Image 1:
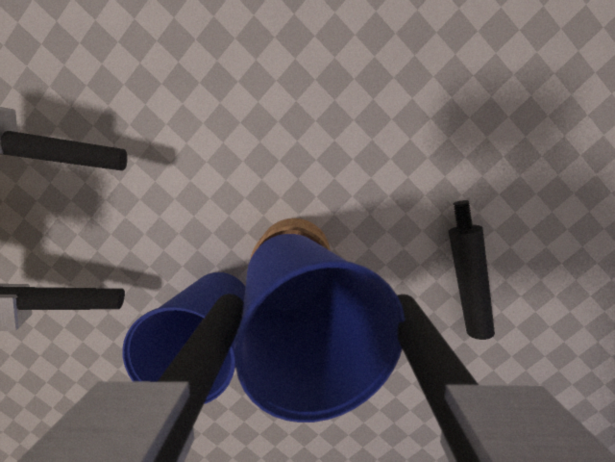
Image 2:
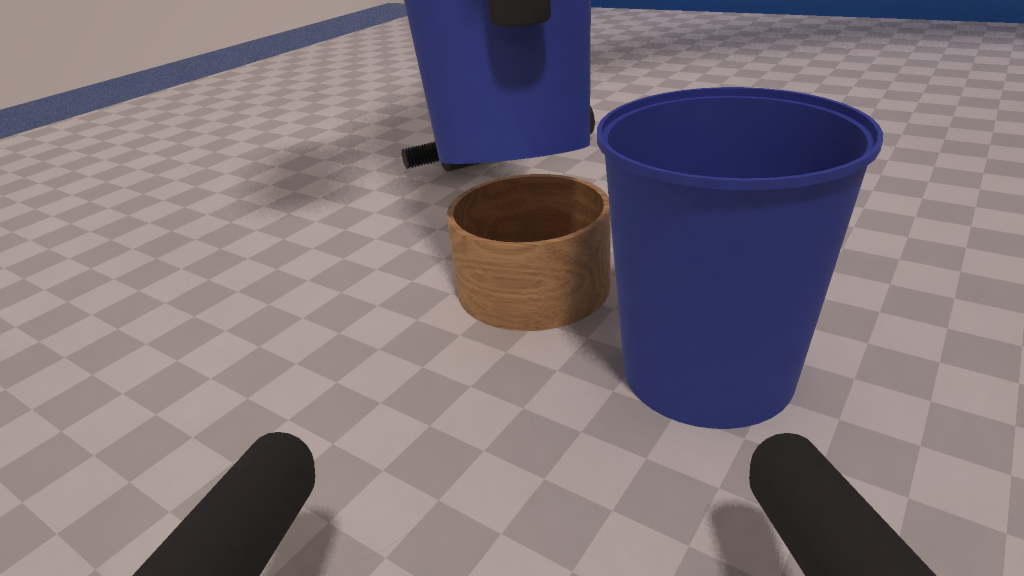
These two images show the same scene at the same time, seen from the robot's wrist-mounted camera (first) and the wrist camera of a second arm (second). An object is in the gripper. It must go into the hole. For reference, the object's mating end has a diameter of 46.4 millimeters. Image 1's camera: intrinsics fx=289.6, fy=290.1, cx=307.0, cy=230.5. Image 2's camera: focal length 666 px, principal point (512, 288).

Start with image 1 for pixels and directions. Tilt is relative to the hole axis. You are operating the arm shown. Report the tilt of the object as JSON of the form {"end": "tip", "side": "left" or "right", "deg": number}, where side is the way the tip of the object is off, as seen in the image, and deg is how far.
{"end": "tip", "side": "left", "deg": 15}
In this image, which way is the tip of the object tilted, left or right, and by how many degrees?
Left, 15 degrees
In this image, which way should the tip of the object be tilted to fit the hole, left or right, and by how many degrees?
Right, 15 degrees
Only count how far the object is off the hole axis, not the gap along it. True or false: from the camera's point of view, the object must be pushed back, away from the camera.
True
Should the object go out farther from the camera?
Yes
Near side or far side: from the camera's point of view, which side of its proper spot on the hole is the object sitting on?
Near side
